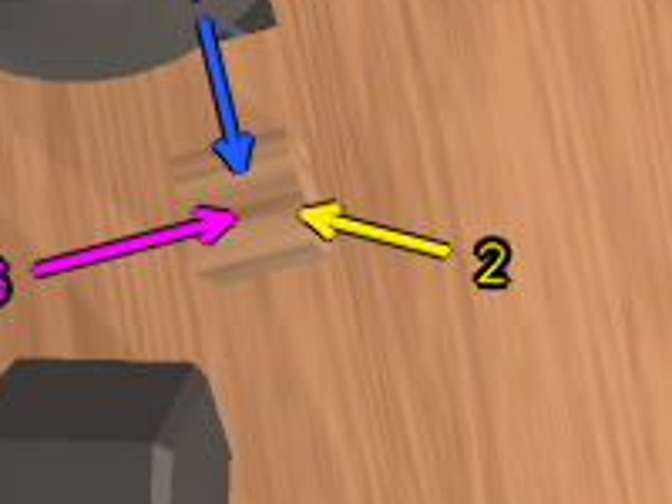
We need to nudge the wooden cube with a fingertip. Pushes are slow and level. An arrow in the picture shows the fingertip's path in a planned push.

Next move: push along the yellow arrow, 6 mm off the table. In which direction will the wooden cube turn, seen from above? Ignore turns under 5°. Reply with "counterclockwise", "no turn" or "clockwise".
no turn
